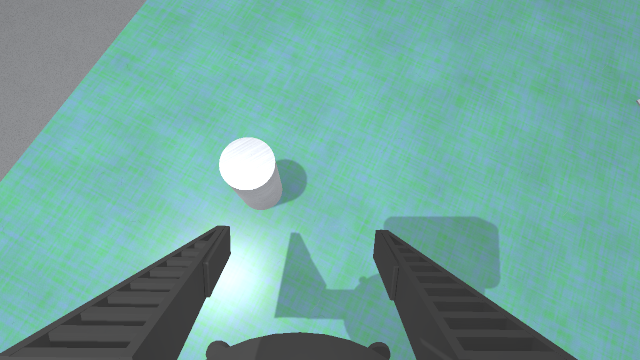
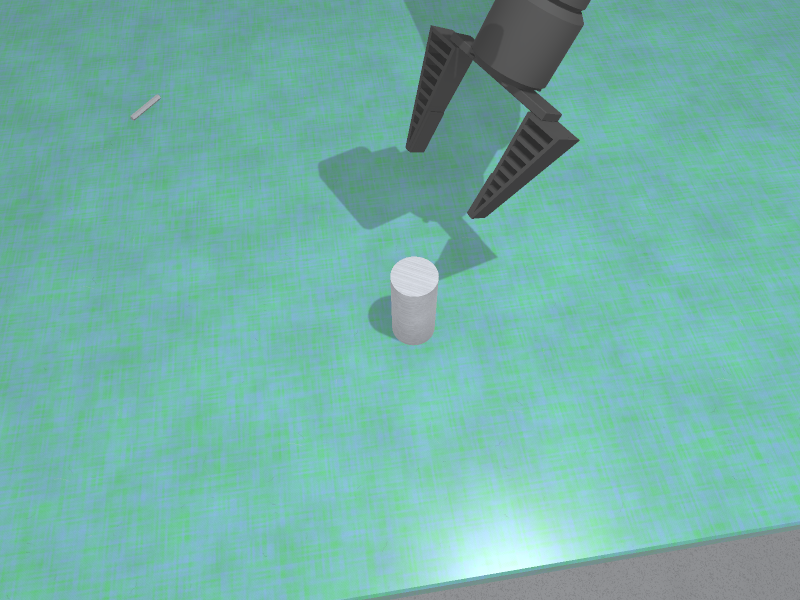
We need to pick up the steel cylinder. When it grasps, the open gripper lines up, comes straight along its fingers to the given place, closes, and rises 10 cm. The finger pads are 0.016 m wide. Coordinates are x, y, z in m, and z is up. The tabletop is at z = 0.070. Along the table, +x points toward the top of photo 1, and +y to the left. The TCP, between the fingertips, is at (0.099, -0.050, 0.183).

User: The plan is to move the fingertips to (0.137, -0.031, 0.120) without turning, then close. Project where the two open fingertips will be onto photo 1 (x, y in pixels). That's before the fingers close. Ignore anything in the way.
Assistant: (226, 192) and (326, 195)

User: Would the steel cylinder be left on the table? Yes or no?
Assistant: Yes
